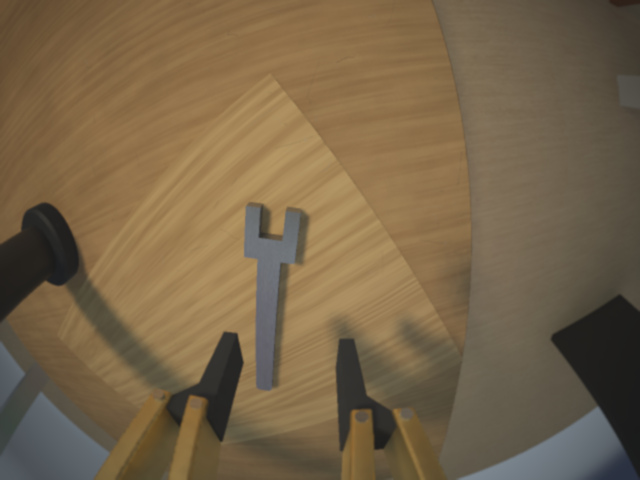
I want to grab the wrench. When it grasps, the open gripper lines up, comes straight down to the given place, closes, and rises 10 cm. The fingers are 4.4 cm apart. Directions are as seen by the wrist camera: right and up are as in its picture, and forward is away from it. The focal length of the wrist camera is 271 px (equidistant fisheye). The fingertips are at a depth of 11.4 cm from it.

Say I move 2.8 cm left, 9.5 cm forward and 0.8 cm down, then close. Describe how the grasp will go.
It's held firmly, and lifts cleanly.

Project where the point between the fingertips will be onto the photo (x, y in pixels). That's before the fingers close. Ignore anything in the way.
[267, 313]

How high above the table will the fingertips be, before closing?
0.5 cm
